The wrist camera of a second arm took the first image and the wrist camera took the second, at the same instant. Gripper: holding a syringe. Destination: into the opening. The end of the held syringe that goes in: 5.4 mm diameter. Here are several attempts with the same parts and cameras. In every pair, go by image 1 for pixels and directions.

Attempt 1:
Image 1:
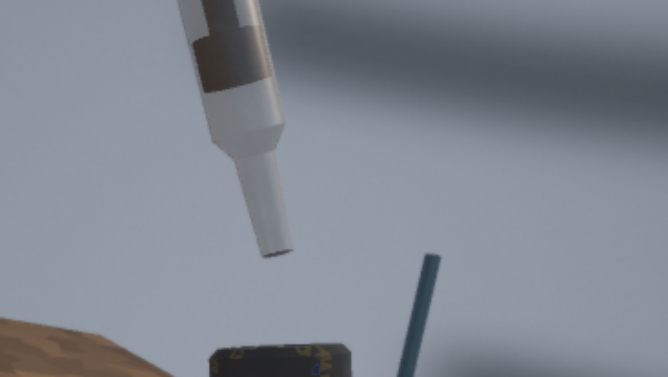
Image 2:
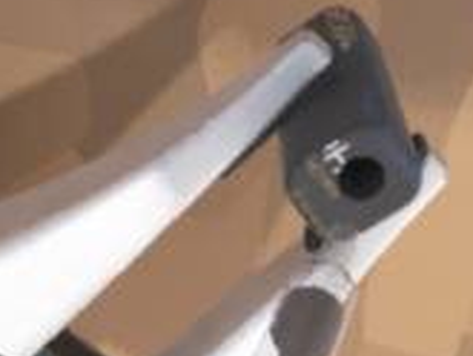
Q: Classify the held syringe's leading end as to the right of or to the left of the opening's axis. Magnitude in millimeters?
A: 0 mm

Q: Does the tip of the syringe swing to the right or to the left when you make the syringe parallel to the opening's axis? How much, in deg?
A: 11° left
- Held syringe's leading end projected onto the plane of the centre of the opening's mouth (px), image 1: [281, 346]
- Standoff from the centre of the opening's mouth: 12 mm

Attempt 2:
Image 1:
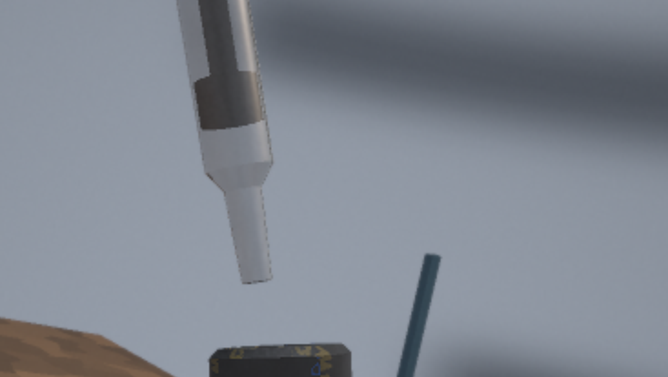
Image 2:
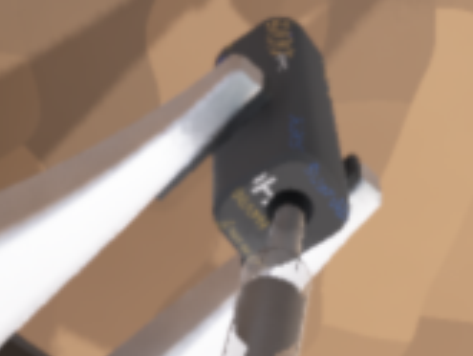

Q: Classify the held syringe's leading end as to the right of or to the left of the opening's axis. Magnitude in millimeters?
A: 3 mm left

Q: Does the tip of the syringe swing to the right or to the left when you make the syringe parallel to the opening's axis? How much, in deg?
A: 7° left
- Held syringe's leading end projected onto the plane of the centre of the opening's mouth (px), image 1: [259, 346]
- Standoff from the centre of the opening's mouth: 9 mm

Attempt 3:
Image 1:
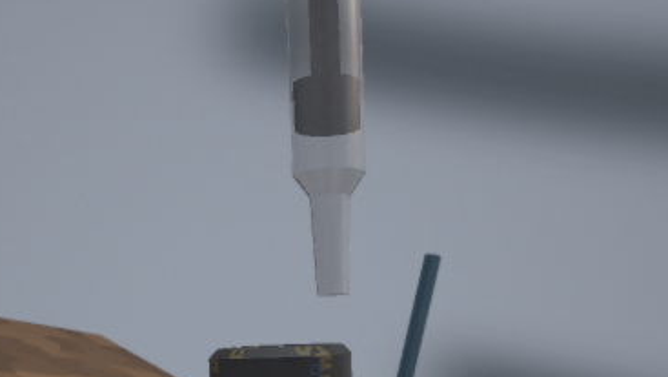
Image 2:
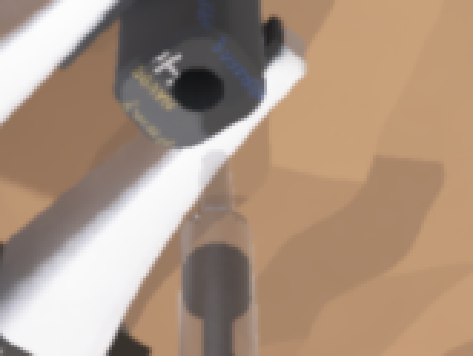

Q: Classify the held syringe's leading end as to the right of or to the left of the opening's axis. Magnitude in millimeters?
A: 7 mm right

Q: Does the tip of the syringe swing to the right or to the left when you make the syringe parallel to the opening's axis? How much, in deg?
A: 0°
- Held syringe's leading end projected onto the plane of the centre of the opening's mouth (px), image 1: [335, 344]
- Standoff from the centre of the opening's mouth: 7 mm

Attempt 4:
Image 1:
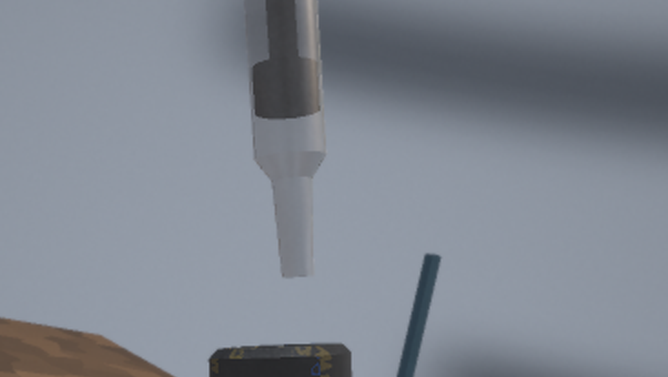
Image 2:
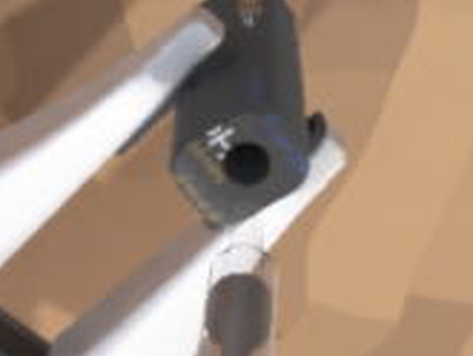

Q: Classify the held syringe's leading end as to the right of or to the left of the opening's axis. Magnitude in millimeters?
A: 2 mm right

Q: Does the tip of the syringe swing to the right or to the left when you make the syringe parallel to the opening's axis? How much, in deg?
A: 2° left
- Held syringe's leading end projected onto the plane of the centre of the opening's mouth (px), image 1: [300, 345]
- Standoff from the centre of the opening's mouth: 9 mm

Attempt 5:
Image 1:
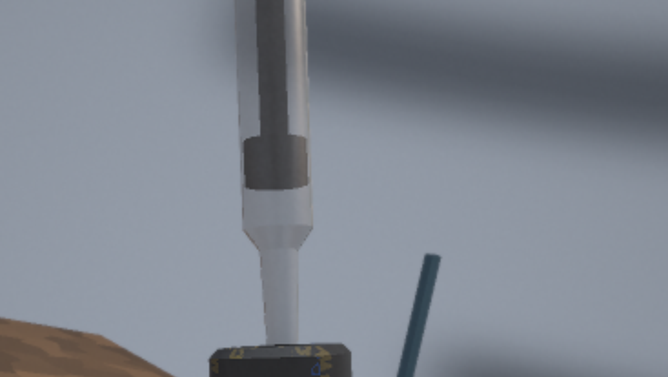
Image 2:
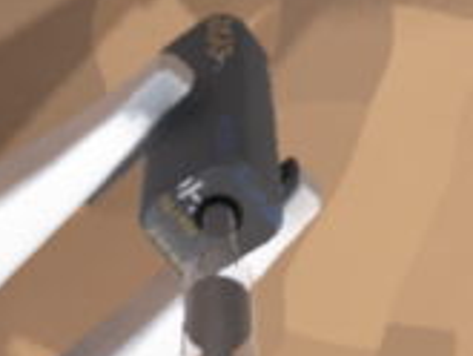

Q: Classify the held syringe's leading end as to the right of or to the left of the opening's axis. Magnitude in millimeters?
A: 0 mm

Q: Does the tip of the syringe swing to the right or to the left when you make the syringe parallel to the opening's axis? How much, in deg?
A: 0°
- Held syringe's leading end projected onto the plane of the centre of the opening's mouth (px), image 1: [282, 345]
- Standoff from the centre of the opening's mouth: 0 mm

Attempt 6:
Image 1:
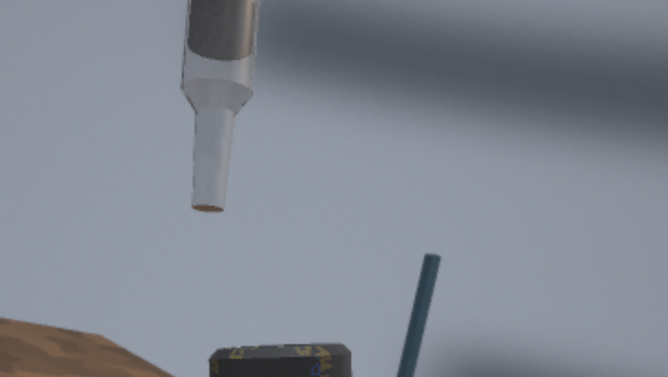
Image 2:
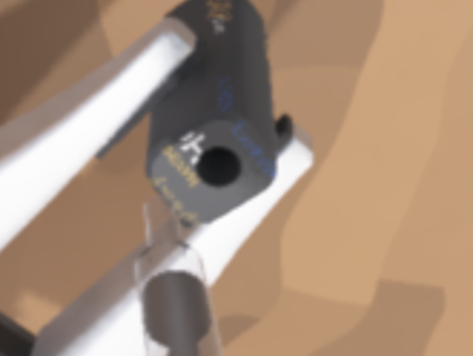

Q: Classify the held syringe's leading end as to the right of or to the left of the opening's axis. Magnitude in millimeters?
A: 9 mm left

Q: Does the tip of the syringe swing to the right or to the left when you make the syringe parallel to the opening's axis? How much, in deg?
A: 6° right
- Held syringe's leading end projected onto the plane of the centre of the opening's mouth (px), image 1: [213, 348]
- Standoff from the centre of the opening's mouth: 19 mm
